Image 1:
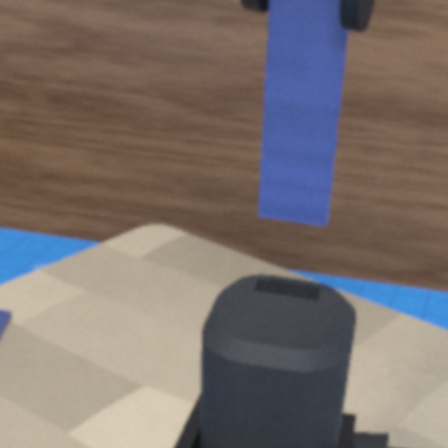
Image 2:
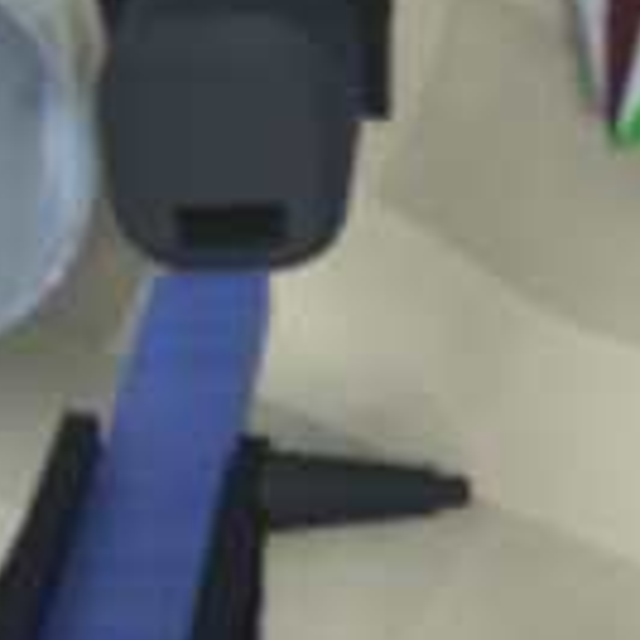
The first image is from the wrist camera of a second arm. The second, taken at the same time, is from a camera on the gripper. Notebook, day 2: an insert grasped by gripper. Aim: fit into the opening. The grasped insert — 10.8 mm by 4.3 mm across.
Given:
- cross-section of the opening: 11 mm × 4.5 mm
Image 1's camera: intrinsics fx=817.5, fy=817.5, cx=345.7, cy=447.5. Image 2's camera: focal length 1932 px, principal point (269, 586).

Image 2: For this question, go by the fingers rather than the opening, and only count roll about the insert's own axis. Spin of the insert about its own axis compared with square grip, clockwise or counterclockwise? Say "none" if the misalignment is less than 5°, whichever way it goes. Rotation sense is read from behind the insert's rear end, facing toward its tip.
counterclockwise
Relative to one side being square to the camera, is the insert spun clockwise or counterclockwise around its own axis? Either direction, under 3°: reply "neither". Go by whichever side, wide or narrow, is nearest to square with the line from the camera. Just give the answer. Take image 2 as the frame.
counterclockwise
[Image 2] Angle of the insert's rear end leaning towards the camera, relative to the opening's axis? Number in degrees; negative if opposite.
0
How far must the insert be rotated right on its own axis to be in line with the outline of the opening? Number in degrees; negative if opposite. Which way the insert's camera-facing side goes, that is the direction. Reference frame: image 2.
0
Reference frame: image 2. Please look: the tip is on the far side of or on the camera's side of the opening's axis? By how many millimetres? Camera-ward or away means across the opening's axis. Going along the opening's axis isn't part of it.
0.0 mm
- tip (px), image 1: (293, 215)
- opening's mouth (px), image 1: (287, 289)
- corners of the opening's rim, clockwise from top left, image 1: (258, 278), (321, 288), (318, 300), (253, 290)
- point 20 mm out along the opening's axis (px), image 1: (297, 174)
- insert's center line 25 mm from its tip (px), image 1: (307, 48)
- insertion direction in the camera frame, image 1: [-0.12, 0.77, 0.63]
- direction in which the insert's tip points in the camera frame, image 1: [-0.12, 0.77, 0.63]
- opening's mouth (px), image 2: (230, 225)
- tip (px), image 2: (213, 291)
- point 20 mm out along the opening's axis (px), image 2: (204, 328)
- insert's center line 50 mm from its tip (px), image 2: (127, 627)
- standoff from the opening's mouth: 13.3 mm
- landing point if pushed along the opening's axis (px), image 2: (230, 225)
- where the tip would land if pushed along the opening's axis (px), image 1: (287, 289)
